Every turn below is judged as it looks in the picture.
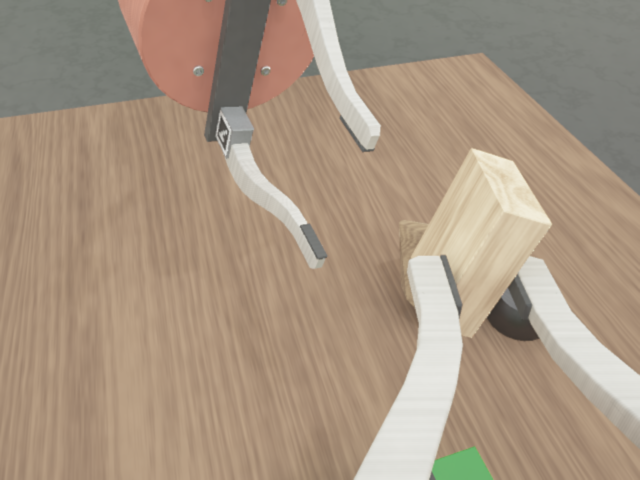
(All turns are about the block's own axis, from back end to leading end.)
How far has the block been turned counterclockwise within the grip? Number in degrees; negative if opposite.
-18
